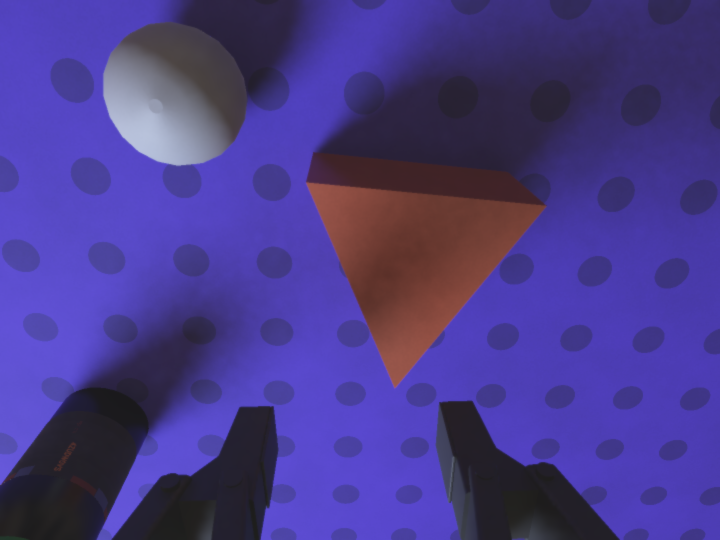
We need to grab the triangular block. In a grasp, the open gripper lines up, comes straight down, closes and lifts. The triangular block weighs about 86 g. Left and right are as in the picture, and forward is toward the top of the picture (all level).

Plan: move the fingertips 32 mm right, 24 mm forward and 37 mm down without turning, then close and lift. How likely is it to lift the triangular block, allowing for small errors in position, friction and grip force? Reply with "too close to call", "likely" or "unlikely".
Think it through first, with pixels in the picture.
Open fingertips: (374, 299) and (512, 296)
Their height above the table: 23 mm
Way in: a finger hits the triangular block at (375, 343).
Answer: unlikely

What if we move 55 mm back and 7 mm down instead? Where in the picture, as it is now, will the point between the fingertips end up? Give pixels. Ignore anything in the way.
(356, 525)

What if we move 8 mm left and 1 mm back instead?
(332, 428)
